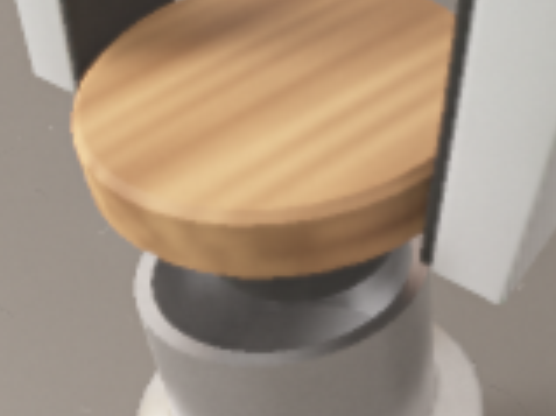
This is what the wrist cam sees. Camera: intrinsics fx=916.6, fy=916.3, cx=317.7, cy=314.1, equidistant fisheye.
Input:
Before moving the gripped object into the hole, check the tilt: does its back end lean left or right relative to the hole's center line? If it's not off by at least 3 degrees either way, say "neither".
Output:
neither
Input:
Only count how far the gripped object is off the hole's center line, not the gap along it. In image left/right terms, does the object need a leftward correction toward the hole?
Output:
Yes
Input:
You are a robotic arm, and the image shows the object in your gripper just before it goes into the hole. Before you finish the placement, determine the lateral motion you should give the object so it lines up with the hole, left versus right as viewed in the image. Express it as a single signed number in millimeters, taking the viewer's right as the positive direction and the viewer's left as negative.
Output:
-3 mm
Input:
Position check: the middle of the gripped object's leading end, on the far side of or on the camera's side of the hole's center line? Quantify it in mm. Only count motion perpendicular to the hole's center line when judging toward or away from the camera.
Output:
1 mm to the far side
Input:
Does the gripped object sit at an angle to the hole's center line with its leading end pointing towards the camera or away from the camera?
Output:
Away
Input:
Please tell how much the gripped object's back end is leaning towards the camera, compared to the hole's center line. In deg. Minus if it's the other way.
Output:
8
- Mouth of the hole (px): (279, 259)
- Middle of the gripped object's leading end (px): (299, 226)
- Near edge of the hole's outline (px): (293, 349)
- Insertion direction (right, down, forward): [0.11, 0.74, 0.66]
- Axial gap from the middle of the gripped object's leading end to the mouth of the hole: 4 mm
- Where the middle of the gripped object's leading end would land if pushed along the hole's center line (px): (304, 252)
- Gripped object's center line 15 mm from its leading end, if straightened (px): (283, 126)
